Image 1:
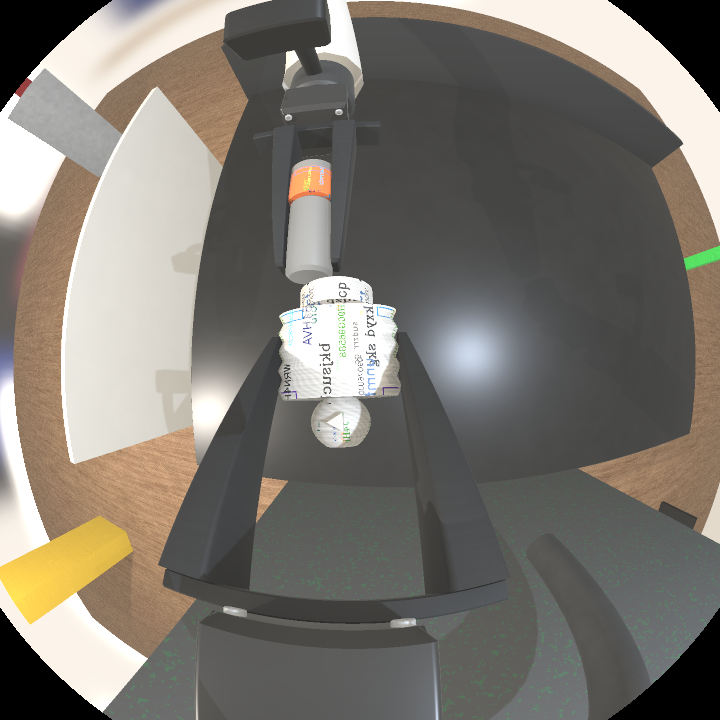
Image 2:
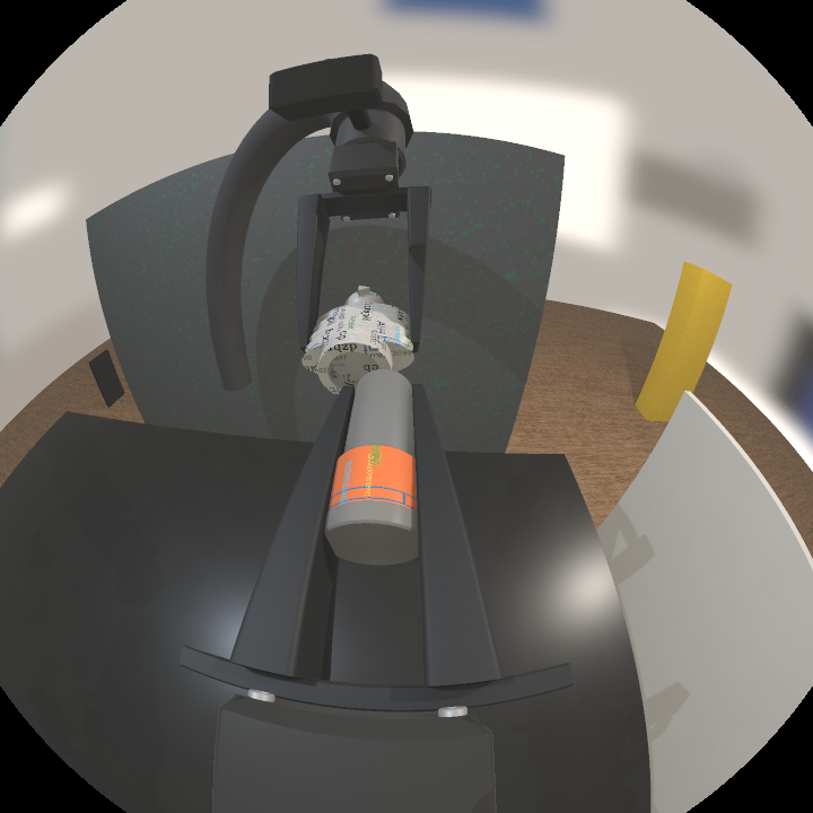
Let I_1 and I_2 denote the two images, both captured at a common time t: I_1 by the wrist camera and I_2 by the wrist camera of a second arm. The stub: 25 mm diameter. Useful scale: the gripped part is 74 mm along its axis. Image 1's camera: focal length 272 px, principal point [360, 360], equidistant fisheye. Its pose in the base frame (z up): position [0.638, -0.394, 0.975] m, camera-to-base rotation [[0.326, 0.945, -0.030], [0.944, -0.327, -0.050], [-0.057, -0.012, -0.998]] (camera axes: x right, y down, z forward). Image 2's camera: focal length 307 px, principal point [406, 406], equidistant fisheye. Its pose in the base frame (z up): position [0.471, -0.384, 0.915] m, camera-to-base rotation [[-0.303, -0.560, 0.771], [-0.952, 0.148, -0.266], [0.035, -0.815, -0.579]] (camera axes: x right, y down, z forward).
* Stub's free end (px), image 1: [308, 277]
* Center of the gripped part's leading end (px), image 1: [336, 293]
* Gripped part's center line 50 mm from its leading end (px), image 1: [339, 393]
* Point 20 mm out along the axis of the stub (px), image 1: [308, 314]
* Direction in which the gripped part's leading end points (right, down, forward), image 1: [-0.05, -0.98, 0.19]
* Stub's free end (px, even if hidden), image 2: [384, 390]
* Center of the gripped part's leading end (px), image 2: [354, 373]
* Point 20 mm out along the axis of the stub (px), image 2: [386, 366]
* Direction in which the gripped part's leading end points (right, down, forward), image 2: [0.03, 0.72, -0.70]
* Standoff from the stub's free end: 10.4 mm
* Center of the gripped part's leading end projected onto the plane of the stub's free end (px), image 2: [351, 386]
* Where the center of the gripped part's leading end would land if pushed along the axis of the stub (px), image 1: [336, 274]
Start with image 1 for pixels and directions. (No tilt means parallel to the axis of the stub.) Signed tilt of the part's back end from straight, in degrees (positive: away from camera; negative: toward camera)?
-6.9°
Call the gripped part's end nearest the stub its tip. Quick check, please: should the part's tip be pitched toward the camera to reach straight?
Yes
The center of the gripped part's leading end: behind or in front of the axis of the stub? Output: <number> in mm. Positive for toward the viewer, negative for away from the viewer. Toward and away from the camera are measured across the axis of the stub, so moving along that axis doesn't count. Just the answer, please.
4.7
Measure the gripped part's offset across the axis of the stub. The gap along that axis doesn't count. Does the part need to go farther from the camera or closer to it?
Farther from the camera, by 4.7 mm.
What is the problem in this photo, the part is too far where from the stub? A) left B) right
B
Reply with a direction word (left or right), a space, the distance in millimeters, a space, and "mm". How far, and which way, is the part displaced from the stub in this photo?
right 14.2 mm
